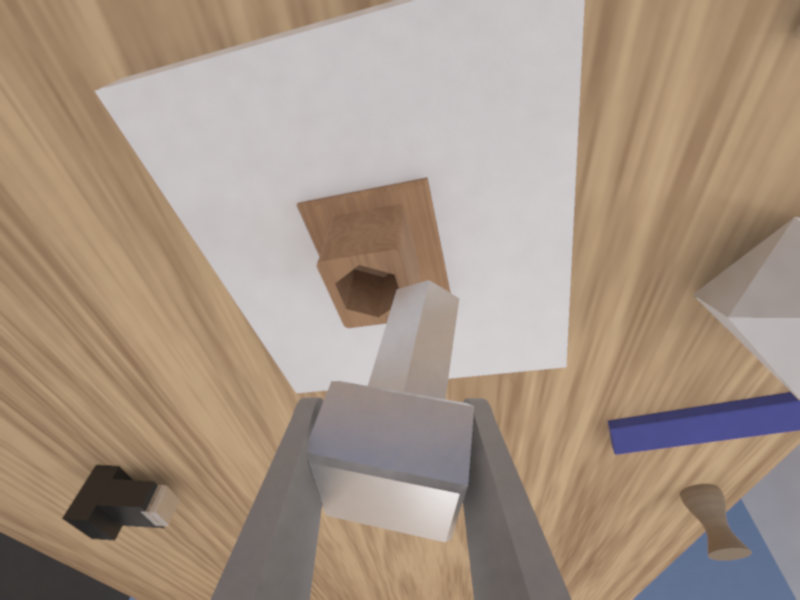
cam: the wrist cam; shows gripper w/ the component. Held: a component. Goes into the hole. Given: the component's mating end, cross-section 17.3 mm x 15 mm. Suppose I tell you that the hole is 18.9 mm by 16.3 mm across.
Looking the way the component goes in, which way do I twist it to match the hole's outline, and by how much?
Counterclockwise, 14.1°
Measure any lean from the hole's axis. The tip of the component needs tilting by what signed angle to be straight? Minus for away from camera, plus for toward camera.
-2.7°
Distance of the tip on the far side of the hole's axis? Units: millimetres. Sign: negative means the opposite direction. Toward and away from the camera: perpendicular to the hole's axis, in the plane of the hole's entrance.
-5
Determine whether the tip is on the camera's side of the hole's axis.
yes
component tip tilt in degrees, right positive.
7.9
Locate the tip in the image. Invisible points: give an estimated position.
(426,306)
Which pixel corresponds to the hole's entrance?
(369,292)
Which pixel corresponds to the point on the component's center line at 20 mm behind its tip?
(412,372)
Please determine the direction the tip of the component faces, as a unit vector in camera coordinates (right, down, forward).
[0.20, -0.68, 0.71]
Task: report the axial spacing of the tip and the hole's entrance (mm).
9
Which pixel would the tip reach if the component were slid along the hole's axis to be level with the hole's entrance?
(427,284)
